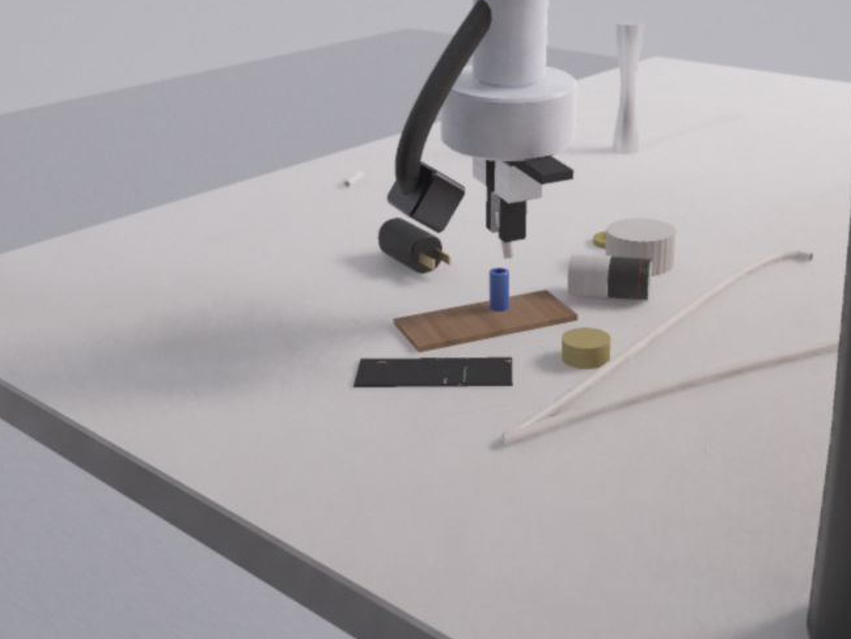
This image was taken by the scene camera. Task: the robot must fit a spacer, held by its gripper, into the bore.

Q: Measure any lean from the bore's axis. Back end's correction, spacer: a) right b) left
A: a

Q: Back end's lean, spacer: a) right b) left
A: b

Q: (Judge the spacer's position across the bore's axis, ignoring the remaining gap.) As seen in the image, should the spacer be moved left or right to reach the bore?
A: Left

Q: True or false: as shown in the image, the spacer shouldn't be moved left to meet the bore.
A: False
